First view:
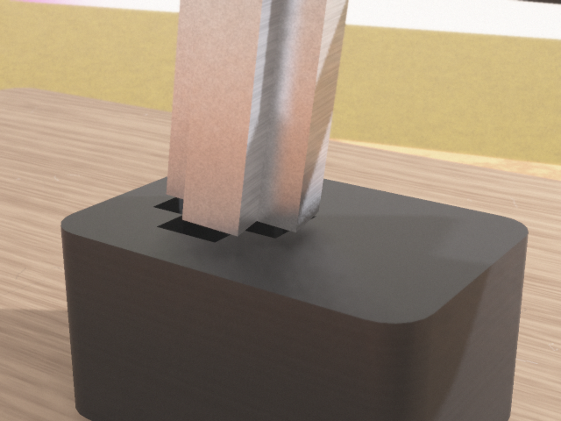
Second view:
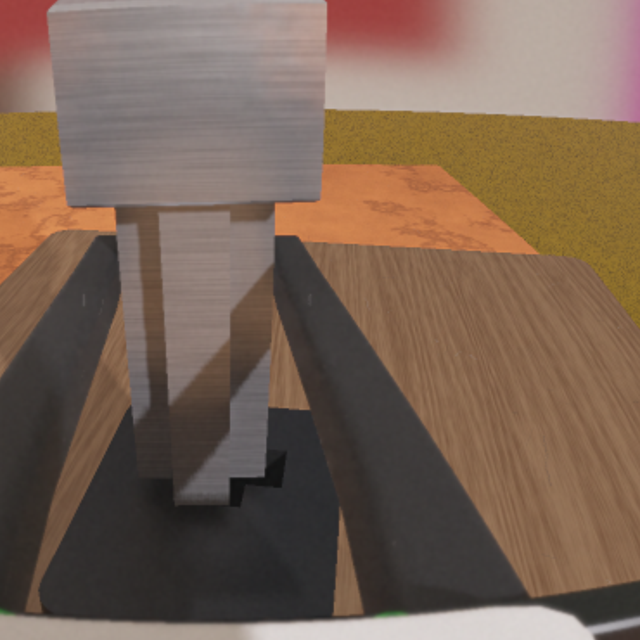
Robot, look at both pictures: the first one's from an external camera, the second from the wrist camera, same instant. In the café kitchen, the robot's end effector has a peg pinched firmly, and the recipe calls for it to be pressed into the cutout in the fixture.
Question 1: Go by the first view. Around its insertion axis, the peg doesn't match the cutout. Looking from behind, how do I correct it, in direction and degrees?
Clockwise by 10.5°
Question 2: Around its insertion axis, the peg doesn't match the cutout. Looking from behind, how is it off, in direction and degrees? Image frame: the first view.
Counter-clockwise by 10.5°
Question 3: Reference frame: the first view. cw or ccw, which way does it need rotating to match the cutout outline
cw
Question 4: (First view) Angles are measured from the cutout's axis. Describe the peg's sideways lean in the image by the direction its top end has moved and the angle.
Right, 6.1°
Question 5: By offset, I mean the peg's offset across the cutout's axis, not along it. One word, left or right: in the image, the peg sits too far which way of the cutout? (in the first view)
right
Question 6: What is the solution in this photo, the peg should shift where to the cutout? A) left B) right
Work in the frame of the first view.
A
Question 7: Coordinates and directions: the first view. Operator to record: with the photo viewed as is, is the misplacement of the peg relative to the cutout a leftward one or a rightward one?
Rightward
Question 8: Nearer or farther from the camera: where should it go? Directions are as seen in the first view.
farther
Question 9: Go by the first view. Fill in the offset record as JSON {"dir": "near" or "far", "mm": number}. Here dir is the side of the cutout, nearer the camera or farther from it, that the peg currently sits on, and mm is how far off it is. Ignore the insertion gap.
{"dir": "near", "mm": 6.7}
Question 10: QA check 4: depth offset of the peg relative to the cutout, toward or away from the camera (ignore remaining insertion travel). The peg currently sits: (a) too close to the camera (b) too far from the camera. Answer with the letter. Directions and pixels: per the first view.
a
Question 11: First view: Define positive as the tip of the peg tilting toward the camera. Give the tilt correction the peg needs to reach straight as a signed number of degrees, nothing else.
4.5
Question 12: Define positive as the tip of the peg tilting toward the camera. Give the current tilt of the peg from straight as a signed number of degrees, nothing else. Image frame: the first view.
-4.5
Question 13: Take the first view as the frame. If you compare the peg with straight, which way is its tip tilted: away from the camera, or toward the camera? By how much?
Away from the camera, 4.5 degrees
